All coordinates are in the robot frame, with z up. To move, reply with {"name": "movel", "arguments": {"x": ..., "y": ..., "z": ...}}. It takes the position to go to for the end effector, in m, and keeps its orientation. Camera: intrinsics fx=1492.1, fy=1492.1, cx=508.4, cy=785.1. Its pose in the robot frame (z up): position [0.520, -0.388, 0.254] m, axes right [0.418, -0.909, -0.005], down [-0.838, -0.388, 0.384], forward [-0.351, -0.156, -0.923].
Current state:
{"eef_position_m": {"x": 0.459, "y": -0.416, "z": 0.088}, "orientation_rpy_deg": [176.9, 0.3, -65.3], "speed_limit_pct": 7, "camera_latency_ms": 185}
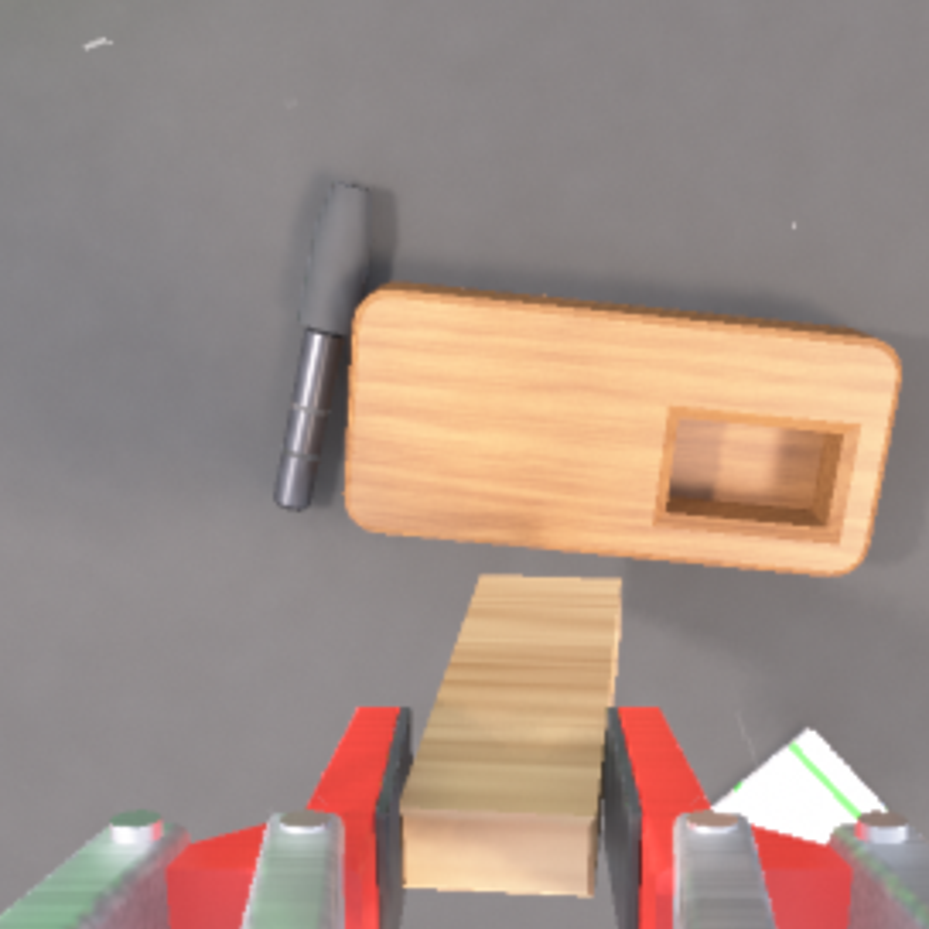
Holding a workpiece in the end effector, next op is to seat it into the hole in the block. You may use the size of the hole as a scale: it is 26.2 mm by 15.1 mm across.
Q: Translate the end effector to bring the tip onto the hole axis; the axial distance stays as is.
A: {"name": "movel", "arguments": {"x": 0.487, "y": -0.439, "z": 0.088}}
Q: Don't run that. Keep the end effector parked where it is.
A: {"name": "movel", "arguments": {"x": 0.459, "y": -0.416, "z": 0.088}}
